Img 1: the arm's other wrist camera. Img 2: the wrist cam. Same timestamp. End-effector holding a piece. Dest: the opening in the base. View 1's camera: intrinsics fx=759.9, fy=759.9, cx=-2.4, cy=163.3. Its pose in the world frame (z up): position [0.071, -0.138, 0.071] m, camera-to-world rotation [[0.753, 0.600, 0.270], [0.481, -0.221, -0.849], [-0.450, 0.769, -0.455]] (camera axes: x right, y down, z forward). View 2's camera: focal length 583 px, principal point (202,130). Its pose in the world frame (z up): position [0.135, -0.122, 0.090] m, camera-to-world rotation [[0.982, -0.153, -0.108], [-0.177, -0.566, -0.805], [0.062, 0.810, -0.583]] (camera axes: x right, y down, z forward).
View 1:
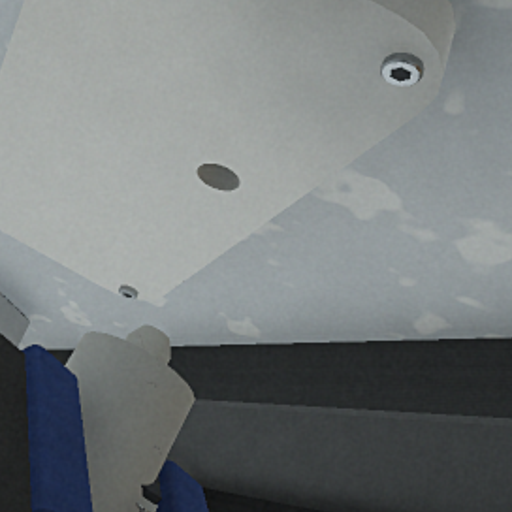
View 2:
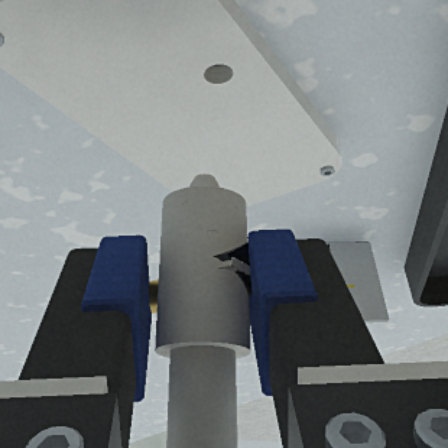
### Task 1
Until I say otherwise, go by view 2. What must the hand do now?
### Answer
Tilt the piece's back end 4.5° right and 3.7° closer to the camera, pivoting on its tip. Move the piece 4.5 mm right and 5.4 mm farther from the camera. Then slide it straight in.
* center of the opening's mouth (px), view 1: (218,177)
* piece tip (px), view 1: (155,333)
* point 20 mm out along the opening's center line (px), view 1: (170,293)
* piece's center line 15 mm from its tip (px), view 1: (95,444)
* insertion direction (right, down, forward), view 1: [0.45, -0.77, 0.45]
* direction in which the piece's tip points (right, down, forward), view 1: [0.54, -0.73, 0.43]
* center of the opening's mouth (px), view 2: (218,74)
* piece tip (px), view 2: (204,178)
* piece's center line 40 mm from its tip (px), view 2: (202,429)
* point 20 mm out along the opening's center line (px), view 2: (226,151)
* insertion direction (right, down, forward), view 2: [-0.06, -0.81, 0.58]
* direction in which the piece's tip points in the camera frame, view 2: [0.01, -0.85, 0.53]
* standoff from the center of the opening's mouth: 28.8 mm
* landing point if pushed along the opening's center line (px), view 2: (195,59)
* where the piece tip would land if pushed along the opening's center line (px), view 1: (230,151)
